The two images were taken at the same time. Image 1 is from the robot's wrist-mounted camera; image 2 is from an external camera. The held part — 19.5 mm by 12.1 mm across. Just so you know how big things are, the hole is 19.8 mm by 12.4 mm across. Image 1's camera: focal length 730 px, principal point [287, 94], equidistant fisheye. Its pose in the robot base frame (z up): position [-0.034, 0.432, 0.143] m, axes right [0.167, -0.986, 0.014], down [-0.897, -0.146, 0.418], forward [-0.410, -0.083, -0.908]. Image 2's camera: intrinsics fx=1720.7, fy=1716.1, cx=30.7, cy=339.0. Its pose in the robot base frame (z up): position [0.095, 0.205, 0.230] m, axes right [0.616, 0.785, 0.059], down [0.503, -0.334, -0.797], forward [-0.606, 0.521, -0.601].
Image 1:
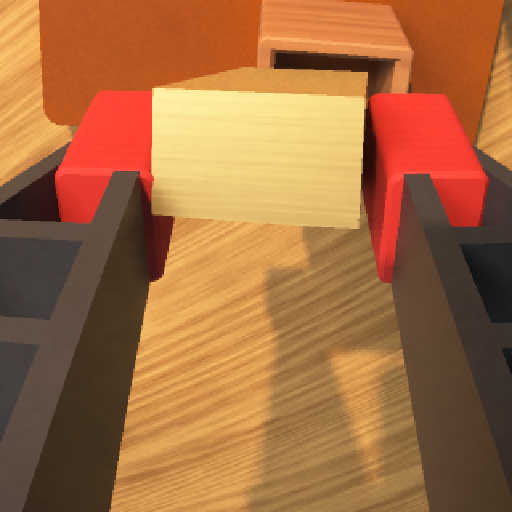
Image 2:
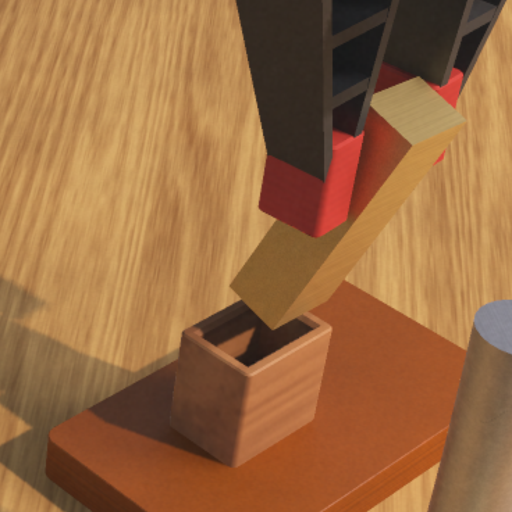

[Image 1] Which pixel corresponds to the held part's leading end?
[304, 107]
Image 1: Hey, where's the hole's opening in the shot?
[332, 93]
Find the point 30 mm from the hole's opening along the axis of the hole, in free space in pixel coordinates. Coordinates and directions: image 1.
[348, 189]
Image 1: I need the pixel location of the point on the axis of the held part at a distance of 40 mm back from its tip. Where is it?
[268, 144]
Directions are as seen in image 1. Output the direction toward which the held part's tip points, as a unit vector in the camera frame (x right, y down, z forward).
[0.11, -0.08, 0.99]
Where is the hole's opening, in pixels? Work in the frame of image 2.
[257, 328]
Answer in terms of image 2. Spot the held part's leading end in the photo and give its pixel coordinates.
[278, 293]
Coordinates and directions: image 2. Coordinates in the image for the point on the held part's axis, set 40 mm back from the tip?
[388, 146]
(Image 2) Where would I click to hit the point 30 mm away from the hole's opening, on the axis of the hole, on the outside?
[280, 198]
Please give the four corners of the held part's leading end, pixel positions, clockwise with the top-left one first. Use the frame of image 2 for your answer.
[228, 286], [285, 258], [327, 300], [272, 330]
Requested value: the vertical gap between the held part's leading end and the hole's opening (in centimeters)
0.6 cm
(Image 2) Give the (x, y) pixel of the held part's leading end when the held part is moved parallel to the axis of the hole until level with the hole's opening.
[274, 319]
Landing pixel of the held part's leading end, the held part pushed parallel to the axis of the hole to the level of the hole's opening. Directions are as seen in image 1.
[302, 91]
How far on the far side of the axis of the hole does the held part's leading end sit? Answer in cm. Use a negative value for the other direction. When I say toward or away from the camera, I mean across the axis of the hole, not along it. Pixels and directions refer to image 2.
0.4
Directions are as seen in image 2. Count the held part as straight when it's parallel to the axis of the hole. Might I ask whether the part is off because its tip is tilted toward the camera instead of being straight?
No
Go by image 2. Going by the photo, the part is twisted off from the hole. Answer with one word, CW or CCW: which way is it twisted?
CCW
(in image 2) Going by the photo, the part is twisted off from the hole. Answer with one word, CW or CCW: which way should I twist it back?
CW
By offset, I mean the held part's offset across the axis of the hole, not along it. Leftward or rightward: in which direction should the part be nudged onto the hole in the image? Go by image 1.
Rightward
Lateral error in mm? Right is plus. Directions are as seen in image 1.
-5 mm
